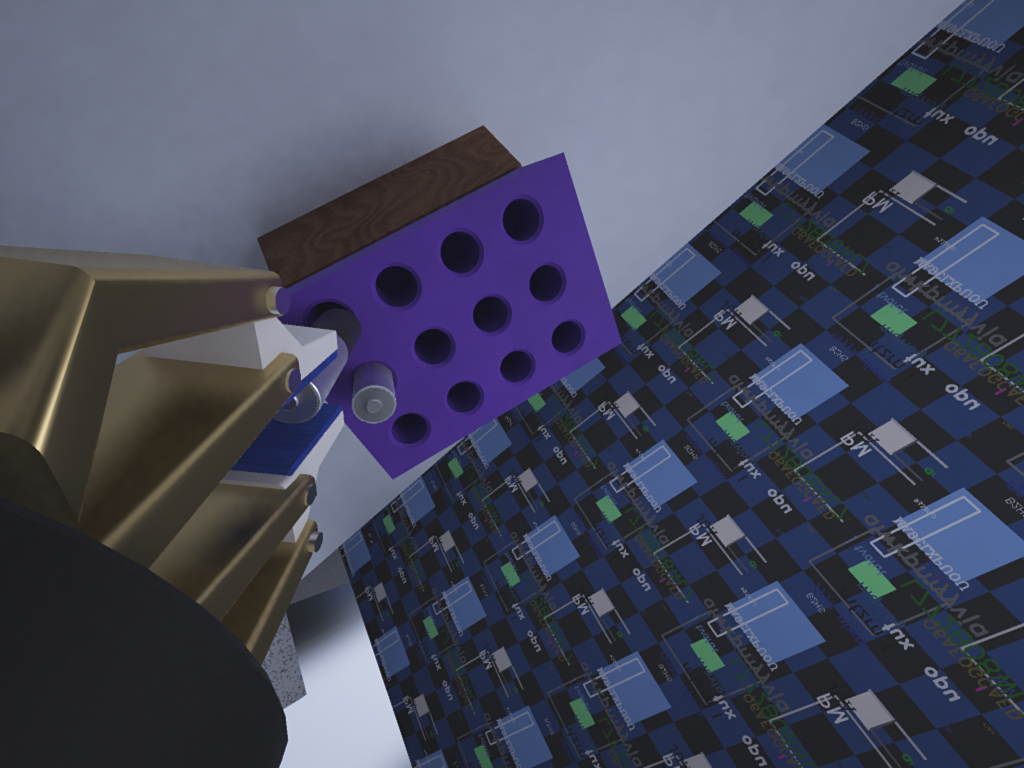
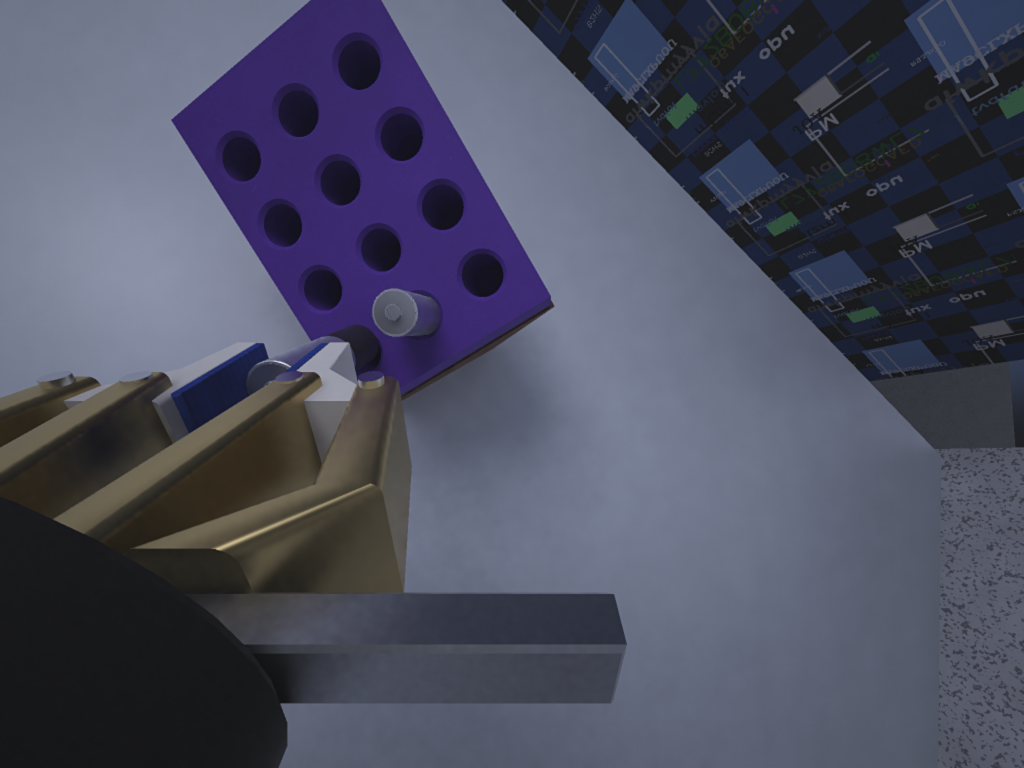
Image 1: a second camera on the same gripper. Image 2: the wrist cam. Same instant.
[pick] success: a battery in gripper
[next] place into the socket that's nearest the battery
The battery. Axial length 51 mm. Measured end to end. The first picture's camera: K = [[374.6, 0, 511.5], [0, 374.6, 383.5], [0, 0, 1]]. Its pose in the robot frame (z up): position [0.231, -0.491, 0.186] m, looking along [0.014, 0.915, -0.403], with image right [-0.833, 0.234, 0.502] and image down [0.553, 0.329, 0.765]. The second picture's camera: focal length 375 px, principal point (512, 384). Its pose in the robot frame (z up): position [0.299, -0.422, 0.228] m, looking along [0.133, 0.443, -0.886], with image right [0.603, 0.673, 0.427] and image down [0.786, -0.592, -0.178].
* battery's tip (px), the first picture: (340, 327)
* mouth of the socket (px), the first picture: (330, 323)
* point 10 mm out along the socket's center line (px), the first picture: (327, 330)
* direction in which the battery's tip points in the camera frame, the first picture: [-0.15, -0.47, 0.87]
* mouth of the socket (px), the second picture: (360, 353)
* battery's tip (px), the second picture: (359, 344)
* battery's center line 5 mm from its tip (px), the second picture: (353, 347)
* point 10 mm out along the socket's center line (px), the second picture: (345, 354)
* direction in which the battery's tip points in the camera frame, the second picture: [0.00, -0.32, 0.95]
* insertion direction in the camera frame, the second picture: [0.10, -0.14, 0.98]
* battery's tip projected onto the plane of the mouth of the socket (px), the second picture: (362, 343)
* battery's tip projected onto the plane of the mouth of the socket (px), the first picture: (341, 326)
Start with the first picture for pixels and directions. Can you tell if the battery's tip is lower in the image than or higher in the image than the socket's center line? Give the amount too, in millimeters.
lower, 1.3 mm
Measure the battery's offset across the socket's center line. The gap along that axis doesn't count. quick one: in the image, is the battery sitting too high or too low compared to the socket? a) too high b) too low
b
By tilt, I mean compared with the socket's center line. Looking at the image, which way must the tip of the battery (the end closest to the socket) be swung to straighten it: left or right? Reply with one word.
left
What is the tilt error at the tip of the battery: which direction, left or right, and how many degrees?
Right, 11°
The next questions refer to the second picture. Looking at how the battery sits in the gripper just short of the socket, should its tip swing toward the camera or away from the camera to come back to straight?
Its tip should swing 5° toward the camera.
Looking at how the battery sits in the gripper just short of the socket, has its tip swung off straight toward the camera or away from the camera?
Its tip has swung 5° away from the camera.
